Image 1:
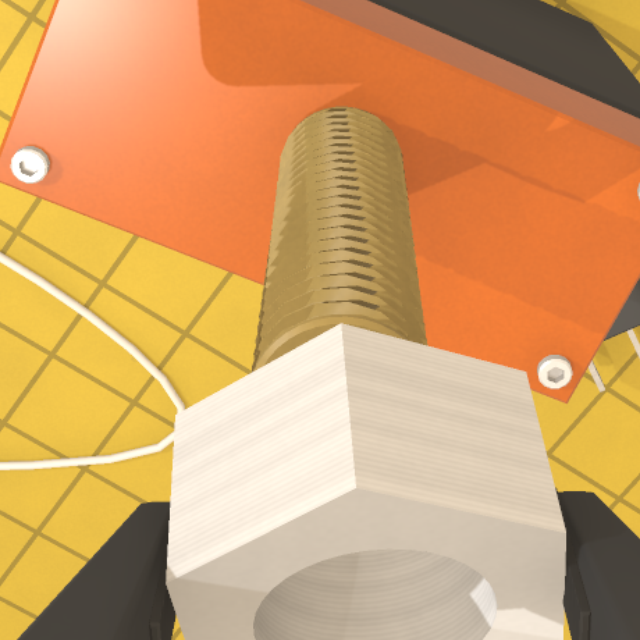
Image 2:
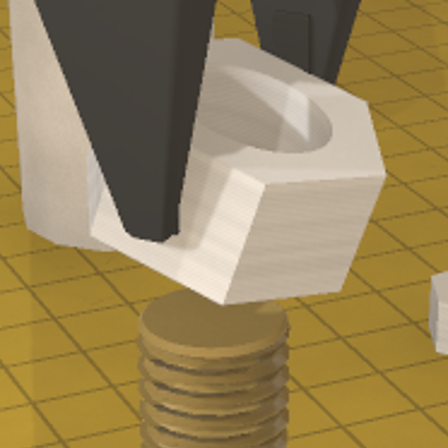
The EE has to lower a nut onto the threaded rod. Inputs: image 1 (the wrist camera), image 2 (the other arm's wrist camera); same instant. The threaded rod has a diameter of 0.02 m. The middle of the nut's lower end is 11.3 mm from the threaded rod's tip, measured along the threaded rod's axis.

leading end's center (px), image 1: [359, 453]
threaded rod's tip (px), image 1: [341, 400]
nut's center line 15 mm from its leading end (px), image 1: [373, 598]
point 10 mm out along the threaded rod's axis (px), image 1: [340, 457]
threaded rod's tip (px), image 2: [213, 316]
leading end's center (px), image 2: [211, 226]
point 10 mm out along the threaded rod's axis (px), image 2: [212, 243]
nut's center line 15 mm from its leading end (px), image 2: [246, 121]
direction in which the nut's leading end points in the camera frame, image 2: [-0.29, 0.72, 0.63]
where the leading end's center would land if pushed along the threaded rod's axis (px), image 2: [211, 308]
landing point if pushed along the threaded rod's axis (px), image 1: [358, 390]
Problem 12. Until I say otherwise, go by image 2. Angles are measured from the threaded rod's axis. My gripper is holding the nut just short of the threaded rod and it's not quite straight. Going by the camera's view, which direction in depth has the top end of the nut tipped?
Toward the camera
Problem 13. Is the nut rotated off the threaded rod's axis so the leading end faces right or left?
left
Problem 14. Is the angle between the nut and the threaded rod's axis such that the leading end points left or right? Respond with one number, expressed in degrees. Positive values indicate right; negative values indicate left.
-17
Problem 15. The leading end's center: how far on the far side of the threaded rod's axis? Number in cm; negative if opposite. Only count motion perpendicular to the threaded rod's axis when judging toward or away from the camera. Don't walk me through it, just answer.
0.22
